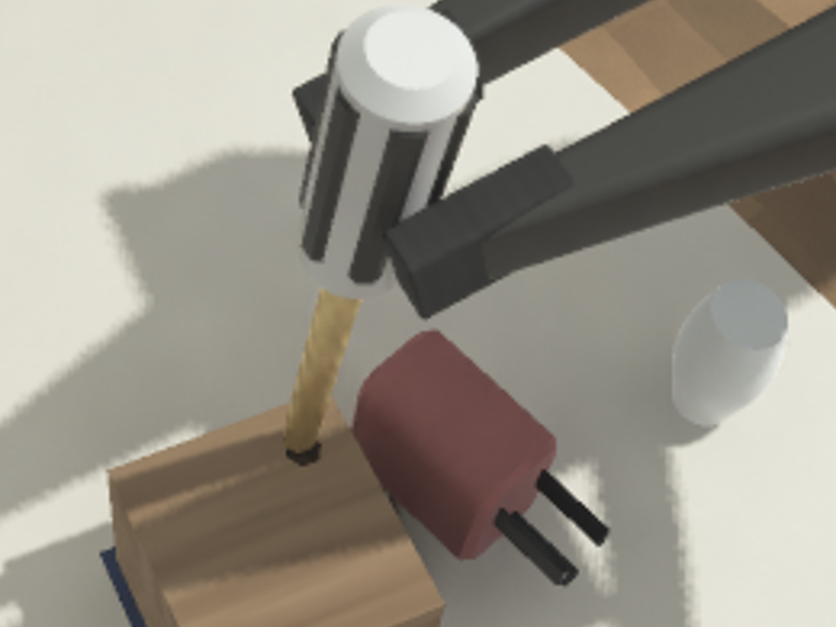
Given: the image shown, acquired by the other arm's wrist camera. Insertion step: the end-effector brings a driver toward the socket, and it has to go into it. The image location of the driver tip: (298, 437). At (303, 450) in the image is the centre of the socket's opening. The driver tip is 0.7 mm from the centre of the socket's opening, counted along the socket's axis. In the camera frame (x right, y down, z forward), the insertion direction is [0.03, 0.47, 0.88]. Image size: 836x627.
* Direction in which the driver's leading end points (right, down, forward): [-0.03, 0.30, 0.95]
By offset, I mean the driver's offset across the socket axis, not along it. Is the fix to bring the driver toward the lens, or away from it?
Toward the lens, 2 mm.
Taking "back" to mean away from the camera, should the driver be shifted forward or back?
forward
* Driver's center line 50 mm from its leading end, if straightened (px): (310, 285)
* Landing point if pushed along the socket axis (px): (298, 439)
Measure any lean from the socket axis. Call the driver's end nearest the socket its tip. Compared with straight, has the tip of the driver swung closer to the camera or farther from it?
farther
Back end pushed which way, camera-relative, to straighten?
Away from the camera.
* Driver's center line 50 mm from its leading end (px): (329, 333)
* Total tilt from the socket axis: 11 deg
